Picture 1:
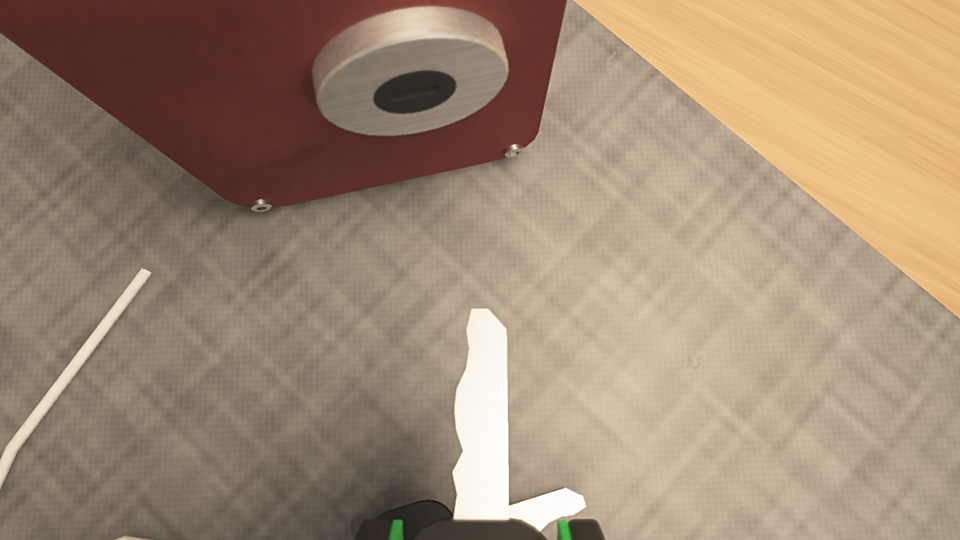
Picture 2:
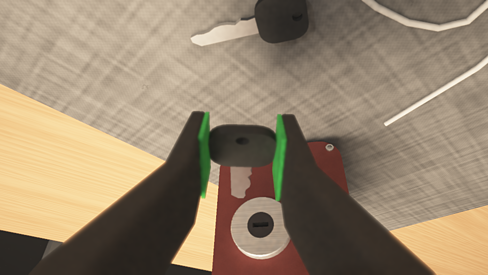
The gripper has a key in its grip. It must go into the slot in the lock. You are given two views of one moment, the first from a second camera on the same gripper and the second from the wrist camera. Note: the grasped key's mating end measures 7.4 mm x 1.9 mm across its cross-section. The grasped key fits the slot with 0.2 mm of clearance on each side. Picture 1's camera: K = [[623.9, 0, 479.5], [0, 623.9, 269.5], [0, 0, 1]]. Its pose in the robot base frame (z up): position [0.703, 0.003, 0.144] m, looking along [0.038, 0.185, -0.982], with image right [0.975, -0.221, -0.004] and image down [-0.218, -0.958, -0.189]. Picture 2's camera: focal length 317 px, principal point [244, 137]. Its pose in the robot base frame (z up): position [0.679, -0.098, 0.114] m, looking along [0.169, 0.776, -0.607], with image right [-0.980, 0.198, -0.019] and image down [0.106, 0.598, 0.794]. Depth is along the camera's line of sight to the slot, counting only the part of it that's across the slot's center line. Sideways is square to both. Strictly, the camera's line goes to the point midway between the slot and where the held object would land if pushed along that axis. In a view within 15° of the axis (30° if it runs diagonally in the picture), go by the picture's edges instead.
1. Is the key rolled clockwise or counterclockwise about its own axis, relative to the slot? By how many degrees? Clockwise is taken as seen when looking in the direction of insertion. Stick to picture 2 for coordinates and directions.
Clockwise, 1°

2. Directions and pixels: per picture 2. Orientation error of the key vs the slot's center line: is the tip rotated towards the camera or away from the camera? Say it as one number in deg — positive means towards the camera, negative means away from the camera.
-9

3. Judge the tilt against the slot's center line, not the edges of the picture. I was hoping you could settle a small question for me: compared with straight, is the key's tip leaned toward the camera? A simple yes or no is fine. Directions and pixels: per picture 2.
No

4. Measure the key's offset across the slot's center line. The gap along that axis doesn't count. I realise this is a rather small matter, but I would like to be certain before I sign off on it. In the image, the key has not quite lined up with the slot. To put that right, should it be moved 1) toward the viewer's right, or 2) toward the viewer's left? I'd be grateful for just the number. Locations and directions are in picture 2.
1

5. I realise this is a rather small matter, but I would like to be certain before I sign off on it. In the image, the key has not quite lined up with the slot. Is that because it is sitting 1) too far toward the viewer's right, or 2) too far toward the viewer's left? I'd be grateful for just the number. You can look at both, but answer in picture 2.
2

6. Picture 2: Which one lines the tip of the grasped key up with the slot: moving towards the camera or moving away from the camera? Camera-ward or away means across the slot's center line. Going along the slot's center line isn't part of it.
Away

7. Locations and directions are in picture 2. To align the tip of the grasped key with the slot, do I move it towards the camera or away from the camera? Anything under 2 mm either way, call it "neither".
neither

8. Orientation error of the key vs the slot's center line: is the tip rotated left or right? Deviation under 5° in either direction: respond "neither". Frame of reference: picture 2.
Left

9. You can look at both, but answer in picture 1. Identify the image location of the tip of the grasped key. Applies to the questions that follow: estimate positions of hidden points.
[480, 310]

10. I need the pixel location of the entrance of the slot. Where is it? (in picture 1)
[415, 93]

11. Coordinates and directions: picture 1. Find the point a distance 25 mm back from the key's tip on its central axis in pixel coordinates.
[480, 495]

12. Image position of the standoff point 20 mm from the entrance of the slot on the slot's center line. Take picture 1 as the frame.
[441, 212]

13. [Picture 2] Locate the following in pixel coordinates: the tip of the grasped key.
[240, 195]

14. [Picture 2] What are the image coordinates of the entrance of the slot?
[260, 224]

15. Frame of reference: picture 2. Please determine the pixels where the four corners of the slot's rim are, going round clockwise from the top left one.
[252, 222], [268, 221], [268, 226], [252, 227]

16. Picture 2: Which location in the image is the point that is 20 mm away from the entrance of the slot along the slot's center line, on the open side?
[253, 207]

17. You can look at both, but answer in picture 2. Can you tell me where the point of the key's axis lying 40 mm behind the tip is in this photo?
[242, 143]

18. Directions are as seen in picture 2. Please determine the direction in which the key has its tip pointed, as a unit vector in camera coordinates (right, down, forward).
[-0.02, 0.54, 0.84]

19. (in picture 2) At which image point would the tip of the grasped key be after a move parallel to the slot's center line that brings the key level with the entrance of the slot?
[255, 229]

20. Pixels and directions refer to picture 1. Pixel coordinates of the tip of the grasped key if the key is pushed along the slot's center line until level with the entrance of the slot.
[428, 83]
